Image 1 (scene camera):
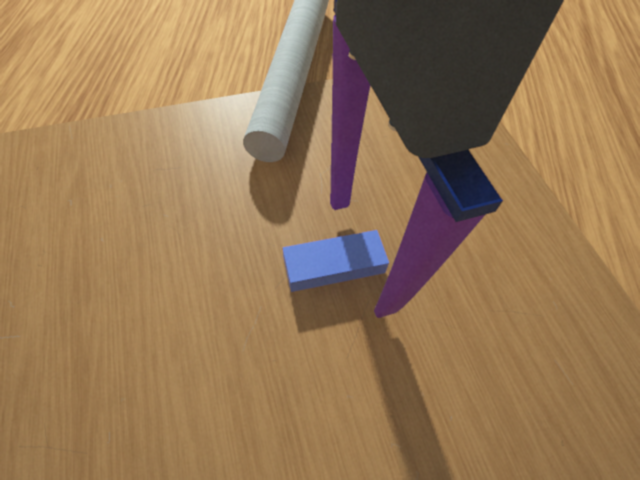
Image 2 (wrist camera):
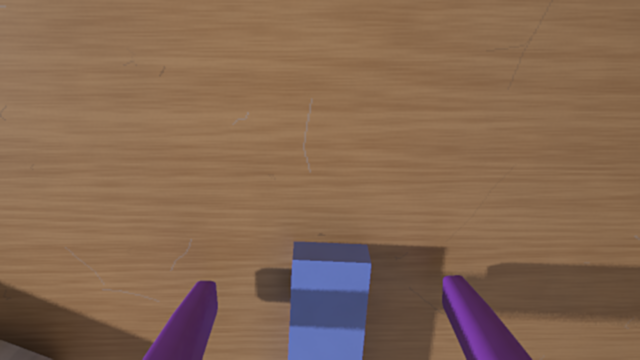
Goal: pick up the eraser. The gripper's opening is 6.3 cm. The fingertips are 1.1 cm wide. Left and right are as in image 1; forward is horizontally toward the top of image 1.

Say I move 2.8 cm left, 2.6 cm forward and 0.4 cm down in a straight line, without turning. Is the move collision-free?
No
